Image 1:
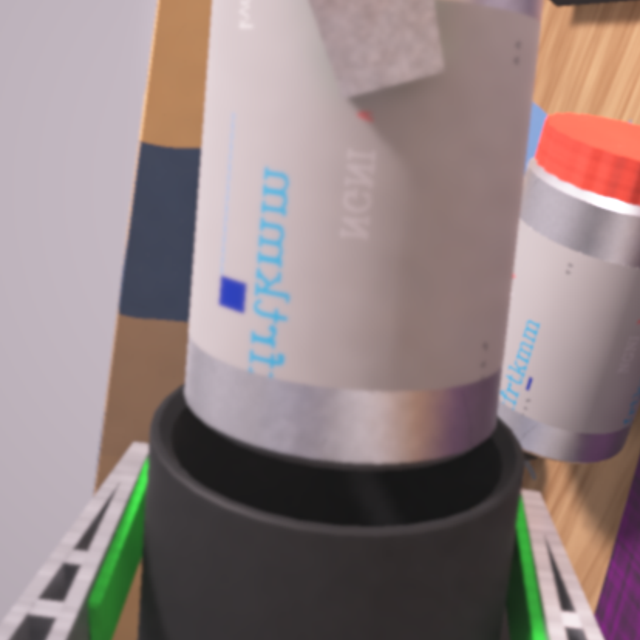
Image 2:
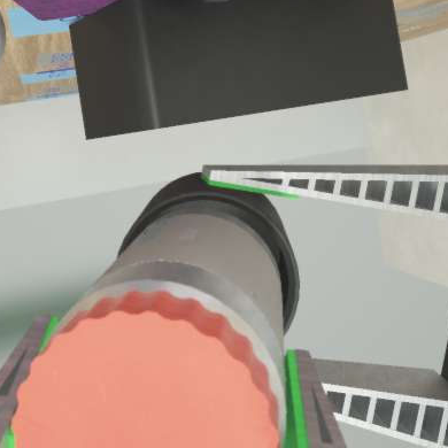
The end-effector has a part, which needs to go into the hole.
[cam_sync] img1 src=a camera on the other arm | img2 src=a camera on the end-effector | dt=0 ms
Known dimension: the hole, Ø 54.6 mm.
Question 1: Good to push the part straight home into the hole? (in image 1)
Not yet. Swing the part's back end 4° towards the camera, pivoting on its leading end. Shift the part 1.3 mm towards the camera. Then push it straight in.
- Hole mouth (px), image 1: (338, 426)
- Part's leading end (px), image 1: (340, 407)
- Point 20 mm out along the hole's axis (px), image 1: (349, 311)
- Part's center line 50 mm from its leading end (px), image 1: (367, 108)
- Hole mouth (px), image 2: (205, 283)
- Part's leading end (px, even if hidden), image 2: (200, 285)
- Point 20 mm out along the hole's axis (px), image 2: (202, 304)
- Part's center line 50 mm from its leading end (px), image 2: (177, 347)
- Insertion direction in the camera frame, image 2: [0.11, -0.03, 0.99]
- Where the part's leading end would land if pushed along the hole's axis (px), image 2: (201, 282)
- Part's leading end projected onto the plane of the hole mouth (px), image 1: (338, 422)

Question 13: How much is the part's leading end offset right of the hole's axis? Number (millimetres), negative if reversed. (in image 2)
-1.3
